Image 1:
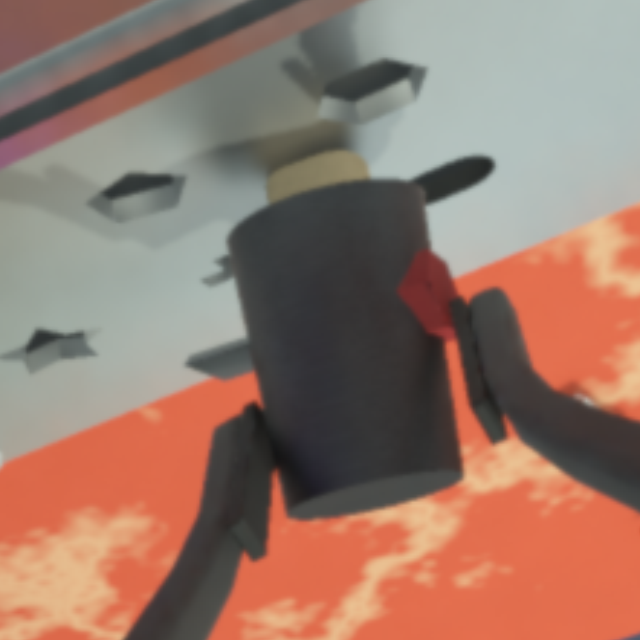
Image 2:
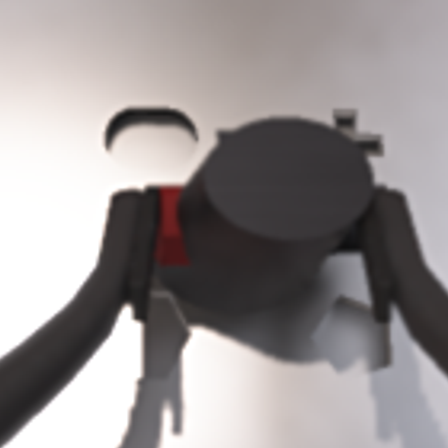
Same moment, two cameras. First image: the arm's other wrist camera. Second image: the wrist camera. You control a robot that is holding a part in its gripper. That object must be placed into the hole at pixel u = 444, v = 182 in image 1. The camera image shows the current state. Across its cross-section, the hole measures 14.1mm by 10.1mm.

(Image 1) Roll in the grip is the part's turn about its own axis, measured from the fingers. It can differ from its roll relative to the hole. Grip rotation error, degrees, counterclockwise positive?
+5°

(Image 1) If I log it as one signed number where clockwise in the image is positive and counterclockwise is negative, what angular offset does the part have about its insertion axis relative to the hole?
-5°

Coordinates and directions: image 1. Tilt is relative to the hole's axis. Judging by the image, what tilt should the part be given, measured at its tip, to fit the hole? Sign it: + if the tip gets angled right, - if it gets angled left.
-6°

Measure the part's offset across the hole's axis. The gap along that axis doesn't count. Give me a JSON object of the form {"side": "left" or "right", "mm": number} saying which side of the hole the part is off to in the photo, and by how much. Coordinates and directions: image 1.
{"side": "left", "mm": 14.8}

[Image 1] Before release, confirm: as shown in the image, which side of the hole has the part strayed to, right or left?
Left

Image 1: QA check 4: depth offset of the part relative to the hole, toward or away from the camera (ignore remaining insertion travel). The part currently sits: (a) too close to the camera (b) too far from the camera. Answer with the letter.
a

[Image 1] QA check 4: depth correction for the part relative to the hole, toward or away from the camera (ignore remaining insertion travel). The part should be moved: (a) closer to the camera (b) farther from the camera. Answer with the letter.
b
